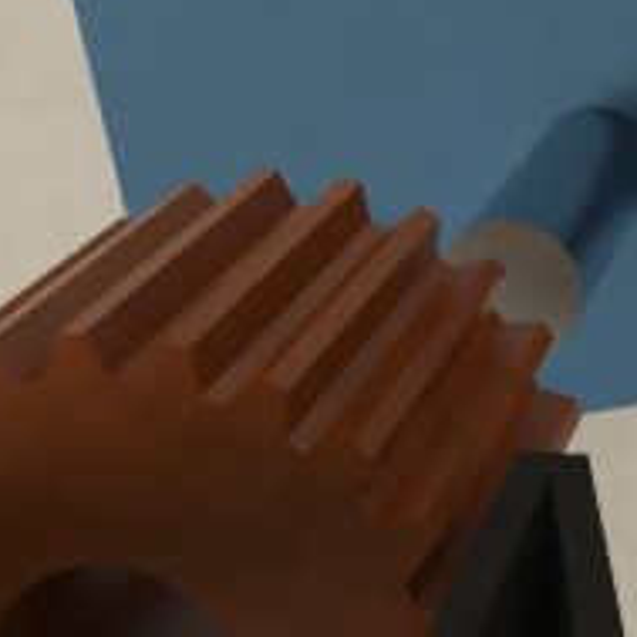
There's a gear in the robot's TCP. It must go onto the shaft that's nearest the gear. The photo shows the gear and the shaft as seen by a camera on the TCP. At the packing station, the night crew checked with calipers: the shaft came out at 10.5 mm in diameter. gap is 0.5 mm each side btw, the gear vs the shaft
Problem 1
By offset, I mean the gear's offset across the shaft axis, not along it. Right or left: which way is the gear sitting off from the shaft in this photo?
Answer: left
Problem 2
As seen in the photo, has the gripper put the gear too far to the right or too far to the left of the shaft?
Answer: It has put it too far to the left.
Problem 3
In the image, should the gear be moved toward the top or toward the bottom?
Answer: Bottom
